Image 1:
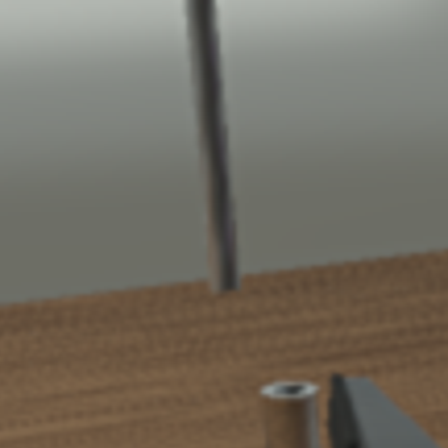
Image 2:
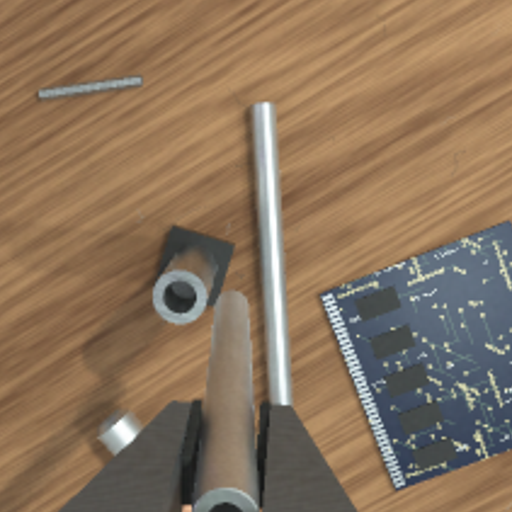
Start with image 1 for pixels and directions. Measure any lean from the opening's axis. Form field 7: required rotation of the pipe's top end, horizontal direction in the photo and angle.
Right, 2°
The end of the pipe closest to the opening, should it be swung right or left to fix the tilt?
It should be swung left.
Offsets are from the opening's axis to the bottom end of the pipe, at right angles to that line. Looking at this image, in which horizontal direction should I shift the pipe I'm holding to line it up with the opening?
To the right.
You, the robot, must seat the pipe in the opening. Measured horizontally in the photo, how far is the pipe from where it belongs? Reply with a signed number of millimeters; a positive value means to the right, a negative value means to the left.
-15.4 mm
